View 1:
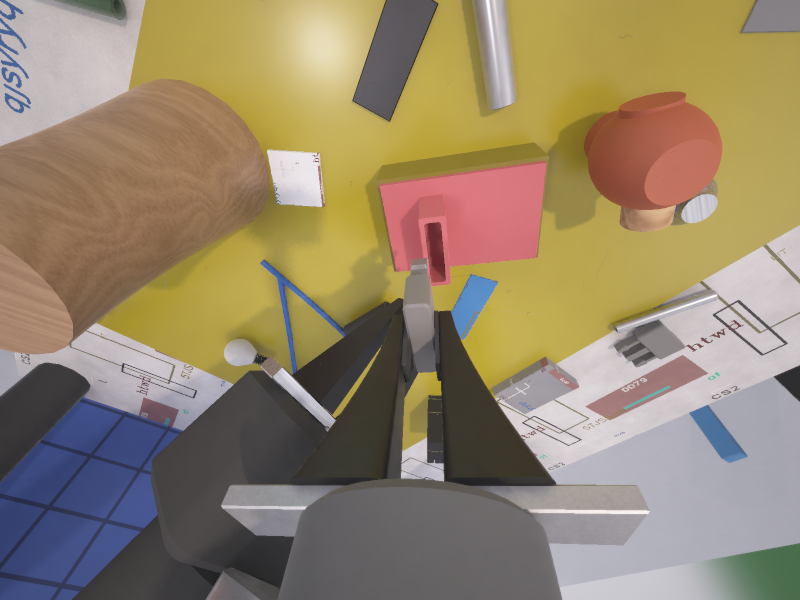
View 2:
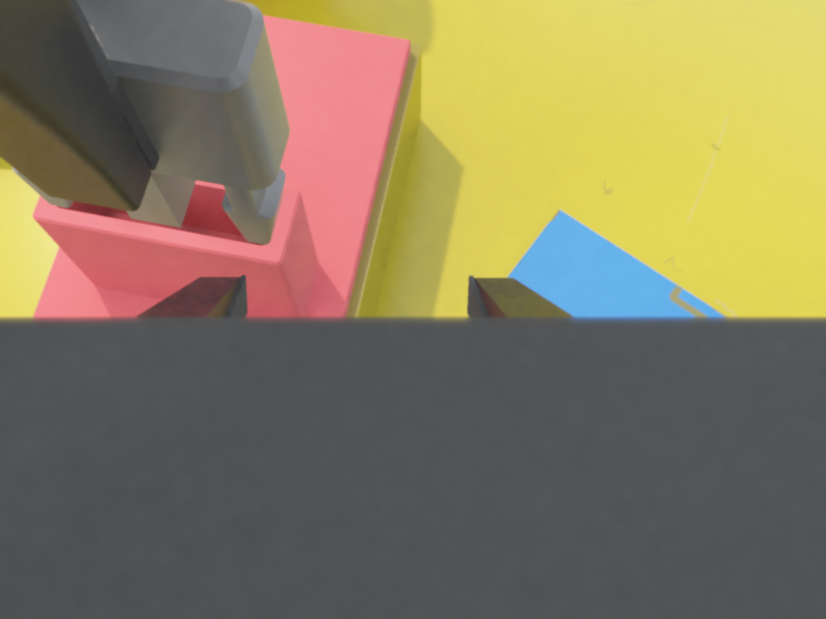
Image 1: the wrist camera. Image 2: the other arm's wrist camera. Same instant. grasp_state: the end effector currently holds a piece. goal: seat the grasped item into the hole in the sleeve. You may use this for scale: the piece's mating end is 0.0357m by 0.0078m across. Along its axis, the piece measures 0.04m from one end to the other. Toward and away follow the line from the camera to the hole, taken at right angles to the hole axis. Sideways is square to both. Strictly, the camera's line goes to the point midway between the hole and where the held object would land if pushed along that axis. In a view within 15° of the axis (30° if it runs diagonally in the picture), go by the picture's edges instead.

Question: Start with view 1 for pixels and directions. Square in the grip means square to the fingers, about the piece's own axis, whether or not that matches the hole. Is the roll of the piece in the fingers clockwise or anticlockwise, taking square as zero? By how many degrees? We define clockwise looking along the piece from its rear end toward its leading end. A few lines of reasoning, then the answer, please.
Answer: Across its leading end, its midline runs from (415, 286) to (430, 285)
Square in the fingers, that would run from (415, 286) to (430, 285)
So it's rolled about 0°
Final answer: 0°
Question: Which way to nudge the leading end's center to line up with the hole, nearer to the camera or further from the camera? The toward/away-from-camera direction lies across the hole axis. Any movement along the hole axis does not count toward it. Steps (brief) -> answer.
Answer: View 1: leading end at (423, 285), hole at (435, 254)
View 2: leading end at (165, 199), hole at (166, 203)
Let g be the gap along the axis, d the offset away from view 1's camera, and s the offset to the right in view 1
s ≈ -6.7 mm
In view 1 it looks 15.5 mm out along the axis: 0.5 g + 0.86 d + 0.03 s = 15.5
In view 2 it looks 0.5 mm out along the axis: 0.51 g - 0.64 d + 0.57 s = 0.5
Solving: g = 18.1 mm, d = 7.7 mm
Final answer: nearer
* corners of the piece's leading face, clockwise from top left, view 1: (411, 259), (427, 257), (433, 309), (419, 310)
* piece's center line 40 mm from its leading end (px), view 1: (421, 342)
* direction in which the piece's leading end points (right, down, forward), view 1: [0.07, -0.62, 0.78]
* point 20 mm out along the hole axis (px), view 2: (129, 138)
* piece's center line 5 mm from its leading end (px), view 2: (155, 182)
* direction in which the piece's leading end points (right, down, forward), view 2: [0.00, 0.35, 0.94]
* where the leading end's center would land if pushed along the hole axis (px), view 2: (195, 252)
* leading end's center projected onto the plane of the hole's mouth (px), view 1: (423, 266)
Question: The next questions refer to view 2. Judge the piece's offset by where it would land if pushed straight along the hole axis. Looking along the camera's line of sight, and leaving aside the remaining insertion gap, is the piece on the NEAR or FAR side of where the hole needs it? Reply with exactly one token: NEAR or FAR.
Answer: NEAR
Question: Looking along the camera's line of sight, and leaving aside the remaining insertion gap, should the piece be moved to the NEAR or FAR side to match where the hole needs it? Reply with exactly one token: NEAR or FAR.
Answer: FAR
